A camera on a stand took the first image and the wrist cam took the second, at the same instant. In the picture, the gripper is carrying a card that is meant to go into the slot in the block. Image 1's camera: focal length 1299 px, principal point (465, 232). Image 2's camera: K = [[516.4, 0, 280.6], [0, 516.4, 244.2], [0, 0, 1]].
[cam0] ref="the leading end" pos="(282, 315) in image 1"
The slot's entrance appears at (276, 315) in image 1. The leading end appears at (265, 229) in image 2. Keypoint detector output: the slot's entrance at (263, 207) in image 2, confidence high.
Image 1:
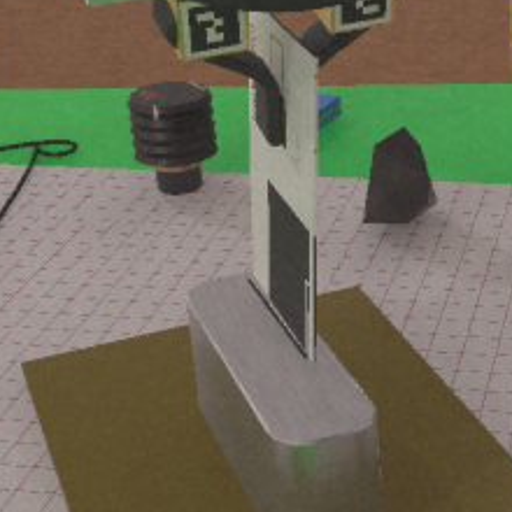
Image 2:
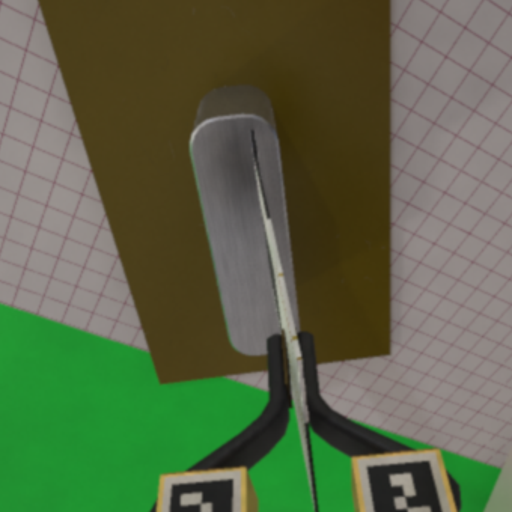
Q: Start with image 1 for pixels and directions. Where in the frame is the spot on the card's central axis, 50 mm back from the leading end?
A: (281, 153)
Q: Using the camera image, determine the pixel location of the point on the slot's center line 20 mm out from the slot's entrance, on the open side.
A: (270, 253)
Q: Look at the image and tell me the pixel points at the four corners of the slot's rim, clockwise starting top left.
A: (247, 280), (251, 279), (308, 355), (303, 356)
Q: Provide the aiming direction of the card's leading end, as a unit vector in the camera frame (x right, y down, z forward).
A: [-0.06, 0.89, 0.44]
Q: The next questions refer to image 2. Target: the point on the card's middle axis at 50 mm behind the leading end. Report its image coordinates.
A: (285, 329)
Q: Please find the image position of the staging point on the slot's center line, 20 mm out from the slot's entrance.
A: (265, 236)
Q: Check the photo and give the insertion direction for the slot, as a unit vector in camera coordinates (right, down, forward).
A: [-0.07, -0.51, 0.86]
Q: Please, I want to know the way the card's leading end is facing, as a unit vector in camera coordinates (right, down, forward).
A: [-0.13, -0.55, 0.83]
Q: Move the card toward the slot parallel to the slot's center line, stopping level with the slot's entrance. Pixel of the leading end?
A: (265, 224)
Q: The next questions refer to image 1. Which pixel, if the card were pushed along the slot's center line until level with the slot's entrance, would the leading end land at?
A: (283, 326)
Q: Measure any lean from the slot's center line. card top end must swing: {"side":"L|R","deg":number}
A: {"side":"L","deg":4}
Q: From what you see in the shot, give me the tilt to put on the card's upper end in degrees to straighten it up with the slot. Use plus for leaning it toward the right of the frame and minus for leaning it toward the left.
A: -4°
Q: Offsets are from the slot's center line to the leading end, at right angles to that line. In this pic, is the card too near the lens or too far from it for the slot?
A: Too near
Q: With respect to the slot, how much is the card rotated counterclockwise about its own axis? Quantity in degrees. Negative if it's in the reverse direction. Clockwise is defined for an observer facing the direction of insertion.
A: 0
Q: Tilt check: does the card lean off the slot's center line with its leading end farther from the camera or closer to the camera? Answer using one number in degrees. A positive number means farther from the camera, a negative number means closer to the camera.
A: 2
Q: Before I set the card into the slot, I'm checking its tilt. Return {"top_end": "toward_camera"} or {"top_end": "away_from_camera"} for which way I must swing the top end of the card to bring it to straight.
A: {"top_end": "away_from_camera"}
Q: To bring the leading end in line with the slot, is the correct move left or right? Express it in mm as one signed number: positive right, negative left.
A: -1.7
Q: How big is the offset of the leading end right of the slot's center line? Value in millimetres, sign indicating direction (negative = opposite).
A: 1.7
